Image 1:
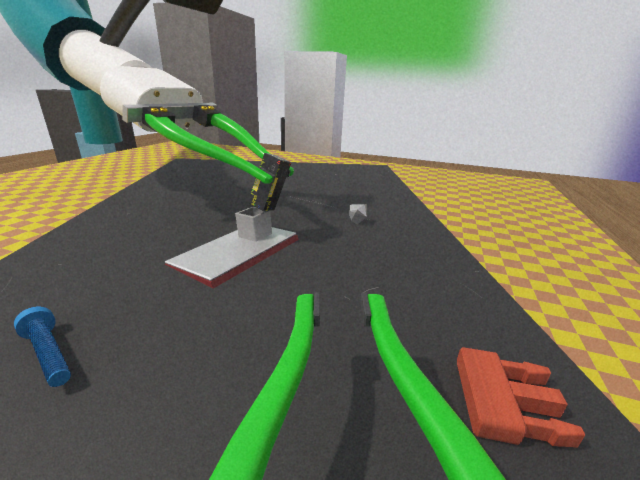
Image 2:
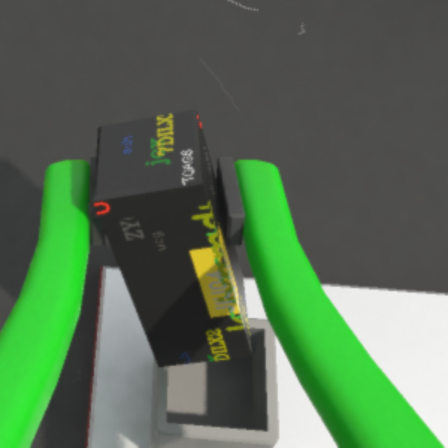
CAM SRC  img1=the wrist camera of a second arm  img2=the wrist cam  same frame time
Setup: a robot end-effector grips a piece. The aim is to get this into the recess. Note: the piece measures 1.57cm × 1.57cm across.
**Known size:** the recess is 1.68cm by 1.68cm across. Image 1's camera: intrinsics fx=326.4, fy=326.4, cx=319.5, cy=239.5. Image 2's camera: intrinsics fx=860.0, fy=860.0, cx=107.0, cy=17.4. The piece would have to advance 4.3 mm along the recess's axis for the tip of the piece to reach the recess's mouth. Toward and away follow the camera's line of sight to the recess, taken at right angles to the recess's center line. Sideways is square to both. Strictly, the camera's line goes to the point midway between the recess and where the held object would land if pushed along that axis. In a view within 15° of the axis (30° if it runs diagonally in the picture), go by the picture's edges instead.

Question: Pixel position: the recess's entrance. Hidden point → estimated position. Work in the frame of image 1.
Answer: (252, 211)
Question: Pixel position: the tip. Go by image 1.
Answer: (261, 206)
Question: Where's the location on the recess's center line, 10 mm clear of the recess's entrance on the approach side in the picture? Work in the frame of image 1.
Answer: (251, 199)
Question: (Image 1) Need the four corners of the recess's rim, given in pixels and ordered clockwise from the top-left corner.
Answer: (237, 213), (252, 207), (267, 210), (253, 216)
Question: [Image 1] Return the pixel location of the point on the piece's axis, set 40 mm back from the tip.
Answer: (277, 159)
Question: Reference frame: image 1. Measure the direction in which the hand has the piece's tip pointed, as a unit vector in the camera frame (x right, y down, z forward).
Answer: [-0.37, 0.89, 0.29]
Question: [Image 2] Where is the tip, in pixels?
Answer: (203, 323)
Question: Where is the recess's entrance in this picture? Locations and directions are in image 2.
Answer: (217, 374)
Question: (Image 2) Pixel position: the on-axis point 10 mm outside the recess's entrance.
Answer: (223, 356)
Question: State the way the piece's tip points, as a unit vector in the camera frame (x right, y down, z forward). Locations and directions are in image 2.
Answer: [0.26, 0.80, 0.54]
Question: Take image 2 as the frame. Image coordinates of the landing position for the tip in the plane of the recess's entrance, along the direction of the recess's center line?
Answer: (200, 331)
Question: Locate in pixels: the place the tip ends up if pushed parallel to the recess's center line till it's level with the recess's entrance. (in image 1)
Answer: (261, 212)
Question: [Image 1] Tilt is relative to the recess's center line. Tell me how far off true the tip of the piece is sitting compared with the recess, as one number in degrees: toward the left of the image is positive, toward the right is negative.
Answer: 23.7°
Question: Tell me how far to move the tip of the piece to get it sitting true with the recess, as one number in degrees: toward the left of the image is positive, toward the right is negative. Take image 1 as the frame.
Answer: -23.7°
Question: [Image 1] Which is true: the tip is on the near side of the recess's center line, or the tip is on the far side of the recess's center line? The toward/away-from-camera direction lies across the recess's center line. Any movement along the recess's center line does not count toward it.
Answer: near side
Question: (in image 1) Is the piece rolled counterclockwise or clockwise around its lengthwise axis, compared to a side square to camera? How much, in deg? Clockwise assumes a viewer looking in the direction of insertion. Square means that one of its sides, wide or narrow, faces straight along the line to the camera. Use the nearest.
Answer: clockwise, 33.1°
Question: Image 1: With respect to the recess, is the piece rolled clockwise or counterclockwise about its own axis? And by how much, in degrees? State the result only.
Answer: counterclockwise, 4.5°
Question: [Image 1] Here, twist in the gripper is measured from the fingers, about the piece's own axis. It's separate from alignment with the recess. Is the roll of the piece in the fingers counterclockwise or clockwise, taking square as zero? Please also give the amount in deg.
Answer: clockwise, 2.4°
